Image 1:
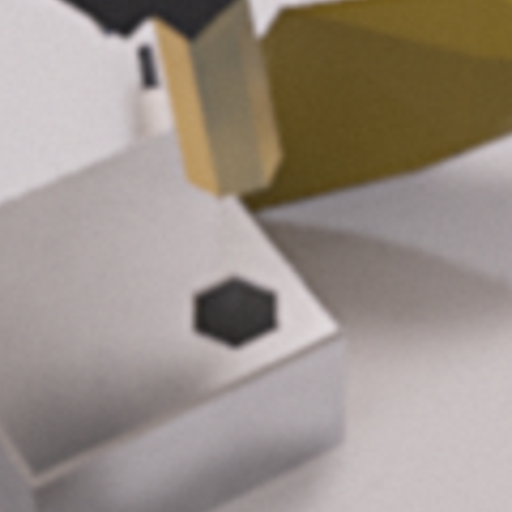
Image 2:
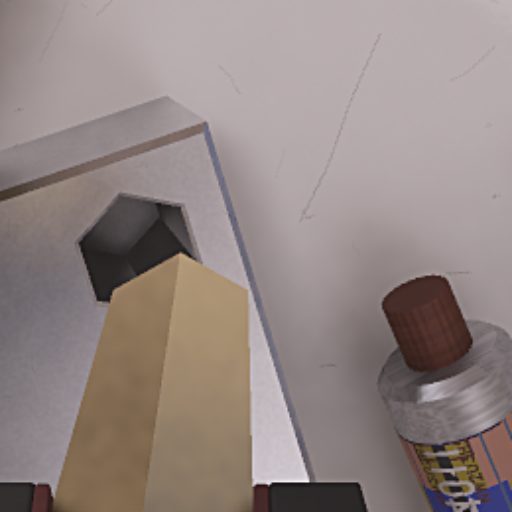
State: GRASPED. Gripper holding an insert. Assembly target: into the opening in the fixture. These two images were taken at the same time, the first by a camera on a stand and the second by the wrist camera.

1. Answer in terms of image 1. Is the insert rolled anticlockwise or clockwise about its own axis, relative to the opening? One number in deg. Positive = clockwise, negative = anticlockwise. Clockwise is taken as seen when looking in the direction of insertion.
16

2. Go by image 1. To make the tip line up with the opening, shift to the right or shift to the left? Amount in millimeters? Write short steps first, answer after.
Tip at (234,171), opening at (236,310)
Gap along the axis ≈ 39.3 mm
Pushed straight in, it lands at (240,305)
Its miss has a component of 4.4 px to the right
Scale that way ≈ 5.15 px/mm
Offset = 4.4 / 5.15 = 0.9 mm
Answer: 0.9 mm left

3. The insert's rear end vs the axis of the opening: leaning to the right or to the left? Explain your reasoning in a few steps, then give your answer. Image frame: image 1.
Tip at (234,171)
20 mm back along its center line: (216,83)
If it were straight, that would be at (231,97)
The difference has a component of 14.2 px to the left
At about 5.56 px/mm, that's 14.2 / 5.56 = 2.6 mm
Its rear end leans asin(2.6 / 20) = 7° that way, so its tip points to the right
Answer: Left

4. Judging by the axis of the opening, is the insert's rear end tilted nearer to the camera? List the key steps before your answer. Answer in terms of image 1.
If it were straight, the insert would be seen about 42° from end-on
It's seen about 54° from end-on
Its rear end leans 54 - 42 = 12° further from the camera, so its tip points nearer to the camera
Answer: No

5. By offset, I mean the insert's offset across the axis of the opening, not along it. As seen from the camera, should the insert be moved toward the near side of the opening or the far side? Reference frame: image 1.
near

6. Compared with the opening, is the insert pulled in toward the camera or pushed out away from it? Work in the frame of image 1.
Pushed out

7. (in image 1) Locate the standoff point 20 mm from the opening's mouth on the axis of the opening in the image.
(233,244)

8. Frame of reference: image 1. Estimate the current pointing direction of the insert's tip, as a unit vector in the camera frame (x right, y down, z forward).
[0.12, 0.82, 0.56]

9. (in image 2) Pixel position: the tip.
(181,325)

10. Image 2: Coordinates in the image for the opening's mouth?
(139,254)

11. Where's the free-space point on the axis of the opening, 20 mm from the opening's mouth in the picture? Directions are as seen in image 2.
(162,290)

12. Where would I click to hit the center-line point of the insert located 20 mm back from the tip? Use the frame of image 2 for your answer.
(172,402)

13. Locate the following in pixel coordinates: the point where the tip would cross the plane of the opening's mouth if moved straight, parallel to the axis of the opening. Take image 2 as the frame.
(132,247)
